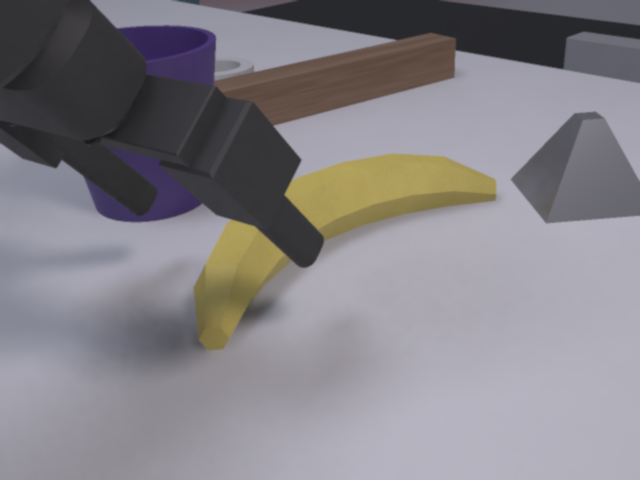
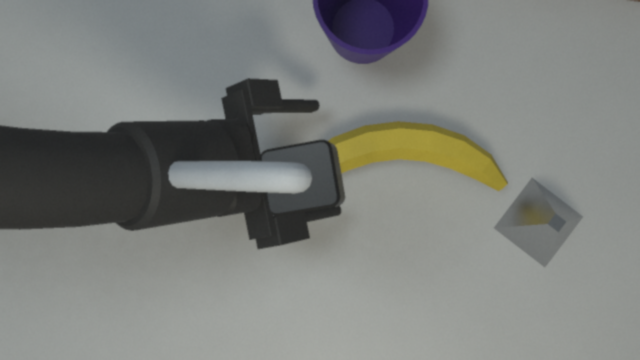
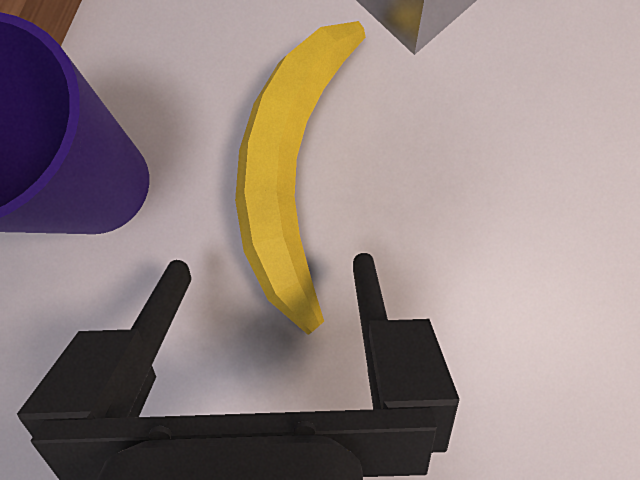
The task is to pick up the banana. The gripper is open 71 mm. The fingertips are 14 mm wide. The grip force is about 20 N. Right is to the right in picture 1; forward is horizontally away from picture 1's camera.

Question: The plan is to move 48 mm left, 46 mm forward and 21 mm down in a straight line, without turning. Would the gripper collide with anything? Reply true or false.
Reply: true
